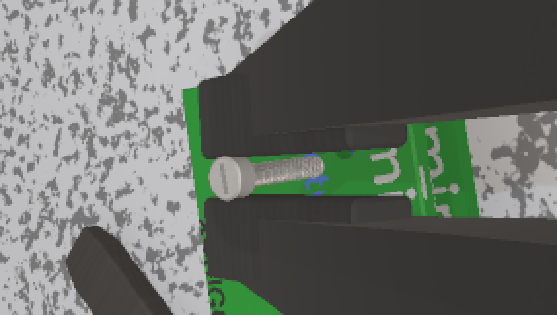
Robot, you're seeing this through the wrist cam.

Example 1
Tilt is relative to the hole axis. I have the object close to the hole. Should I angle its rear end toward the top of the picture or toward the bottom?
Top
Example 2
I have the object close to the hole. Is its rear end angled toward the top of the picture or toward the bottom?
Bottom
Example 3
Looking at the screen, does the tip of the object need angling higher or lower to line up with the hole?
Lower
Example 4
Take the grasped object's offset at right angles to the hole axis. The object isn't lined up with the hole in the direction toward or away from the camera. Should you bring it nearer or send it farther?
Farther
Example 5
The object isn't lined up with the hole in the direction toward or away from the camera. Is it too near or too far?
Too near
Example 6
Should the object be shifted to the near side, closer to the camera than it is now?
No
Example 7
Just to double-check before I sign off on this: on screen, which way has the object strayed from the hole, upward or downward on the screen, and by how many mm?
Downward, 2.3 mm
